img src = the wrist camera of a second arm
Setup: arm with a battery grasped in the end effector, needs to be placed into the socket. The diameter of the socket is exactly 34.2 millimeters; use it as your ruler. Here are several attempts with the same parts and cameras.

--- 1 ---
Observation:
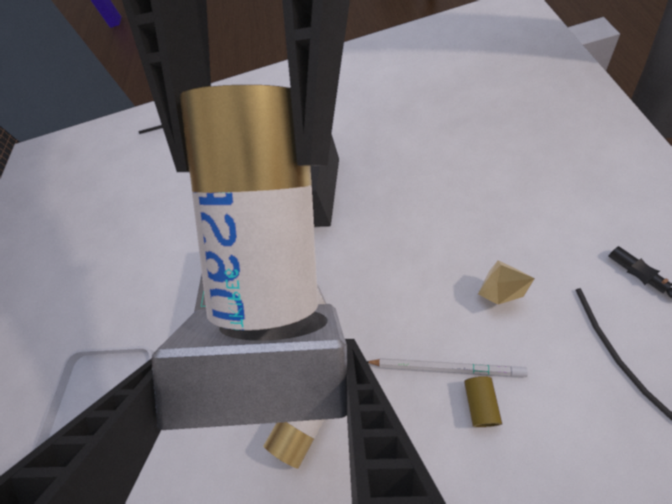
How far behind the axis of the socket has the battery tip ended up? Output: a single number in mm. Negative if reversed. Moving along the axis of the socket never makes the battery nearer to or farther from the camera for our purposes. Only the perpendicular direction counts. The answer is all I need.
-5.6
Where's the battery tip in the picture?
(263, 308)
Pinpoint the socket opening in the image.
(274, 322)
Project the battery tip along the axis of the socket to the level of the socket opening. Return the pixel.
(264, 328)
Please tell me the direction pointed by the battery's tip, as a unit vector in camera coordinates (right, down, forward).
[0.04, 0.97, 0.22]

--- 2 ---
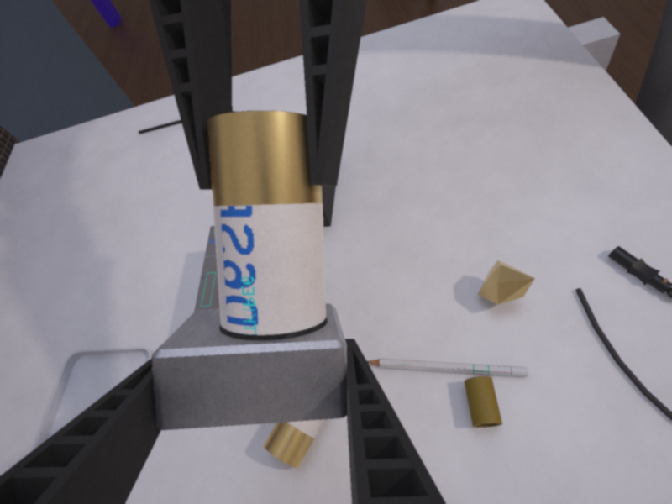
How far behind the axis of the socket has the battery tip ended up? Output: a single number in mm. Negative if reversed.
0.0
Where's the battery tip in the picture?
(274, 318)
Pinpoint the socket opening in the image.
(274, 322)
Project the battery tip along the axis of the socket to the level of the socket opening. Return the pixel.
(274, 322)
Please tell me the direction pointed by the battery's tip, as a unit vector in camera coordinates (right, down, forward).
[0.03, 0.99, 0.12]

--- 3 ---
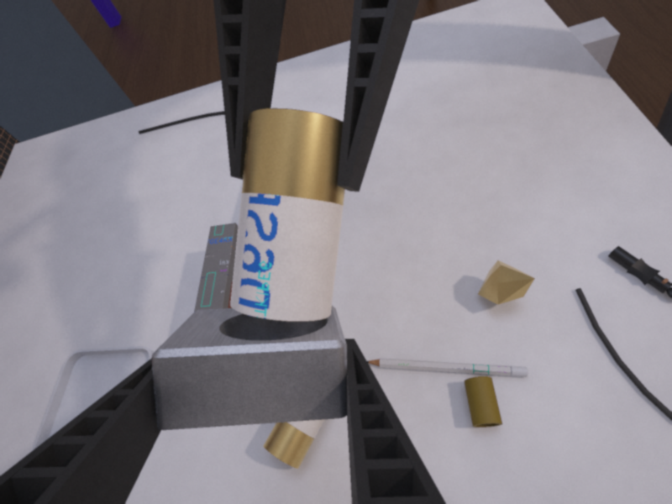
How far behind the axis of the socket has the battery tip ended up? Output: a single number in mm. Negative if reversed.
4.9
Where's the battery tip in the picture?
(281, 309)
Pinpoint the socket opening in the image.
(274, 322)
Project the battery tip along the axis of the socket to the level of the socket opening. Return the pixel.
(281, 317)
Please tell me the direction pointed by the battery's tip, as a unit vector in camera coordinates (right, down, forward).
[-0.11, 0.99, 0.06]

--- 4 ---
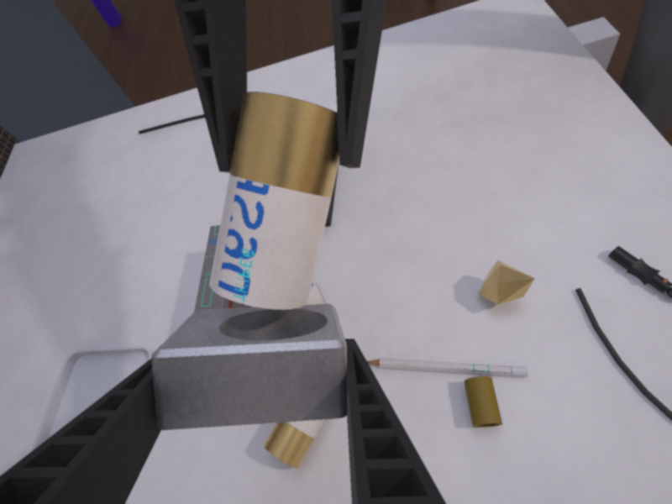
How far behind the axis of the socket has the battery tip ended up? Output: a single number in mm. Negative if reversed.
8.9
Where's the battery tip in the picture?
(259, 292)
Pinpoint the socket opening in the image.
(274, 322)
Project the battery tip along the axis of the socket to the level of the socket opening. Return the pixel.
(261, 315)
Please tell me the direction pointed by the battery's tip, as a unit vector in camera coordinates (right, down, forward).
[-0.22, 0.96, 0.16]

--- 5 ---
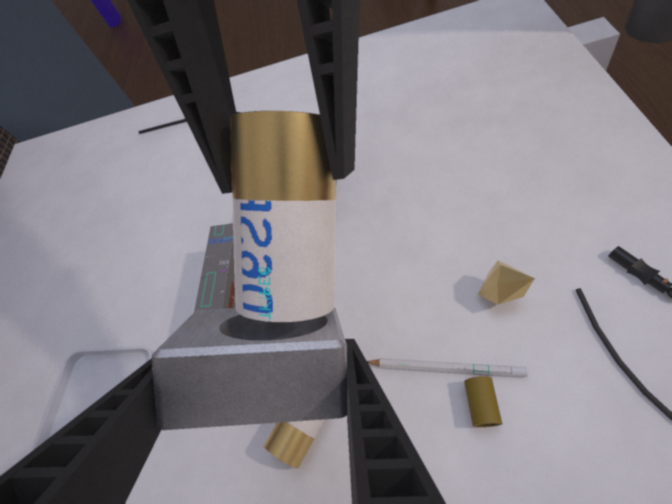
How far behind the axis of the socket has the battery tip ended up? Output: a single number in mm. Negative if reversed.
7.6
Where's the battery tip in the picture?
(285, 306)
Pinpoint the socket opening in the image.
(274, 322)
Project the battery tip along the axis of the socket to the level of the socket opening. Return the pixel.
(286, 315)
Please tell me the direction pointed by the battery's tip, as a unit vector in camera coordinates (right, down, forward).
[-0.01, 0.99, 0.17]

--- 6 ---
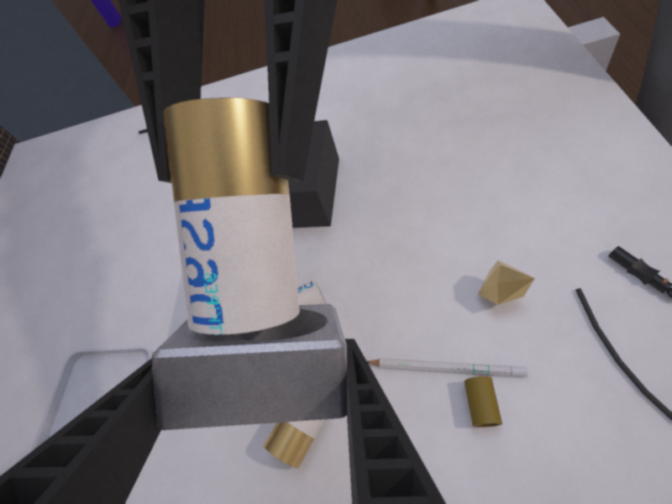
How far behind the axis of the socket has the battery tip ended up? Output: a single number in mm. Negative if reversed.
-3.6
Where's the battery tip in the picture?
(245, 318)
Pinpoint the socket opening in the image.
(274, 322)
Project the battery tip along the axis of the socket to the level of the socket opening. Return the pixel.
(246, 328)
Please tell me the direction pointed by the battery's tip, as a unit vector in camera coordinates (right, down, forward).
[0.07, 0.99, 0.11]

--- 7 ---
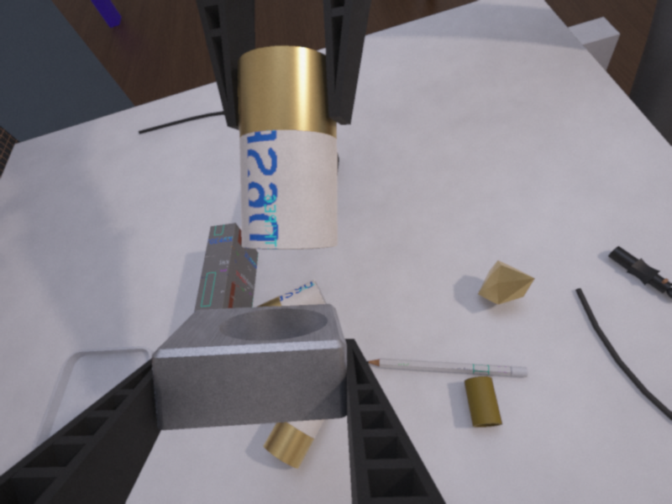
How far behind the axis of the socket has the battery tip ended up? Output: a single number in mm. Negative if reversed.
13.9
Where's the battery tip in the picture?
(290, 246)
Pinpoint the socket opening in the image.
(274, 322)
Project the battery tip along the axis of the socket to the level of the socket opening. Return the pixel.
(293, 309)
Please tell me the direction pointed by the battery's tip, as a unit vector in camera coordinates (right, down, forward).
[0.01, 1.00, 0.08]

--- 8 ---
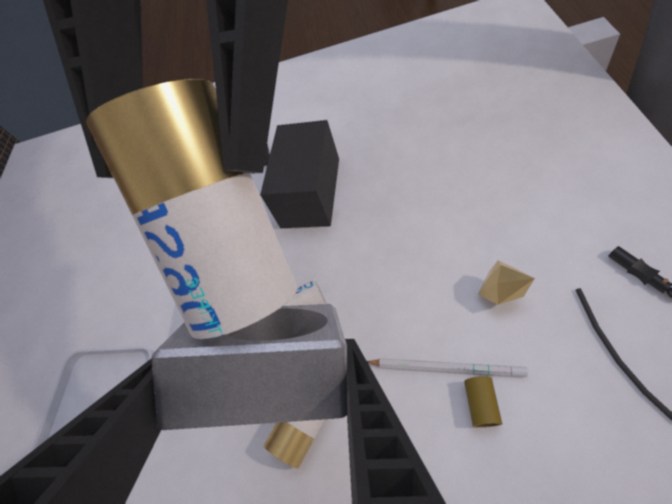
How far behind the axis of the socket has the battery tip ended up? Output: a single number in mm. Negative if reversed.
-7.6
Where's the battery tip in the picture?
(245, 309)
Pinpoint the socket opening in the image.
(274, 322)
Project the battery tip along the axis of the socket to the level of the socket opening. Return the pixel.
(246, 332)
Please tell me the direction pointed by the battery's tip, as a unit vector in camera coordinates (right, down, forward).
[0.35, 0.91, 0.22]
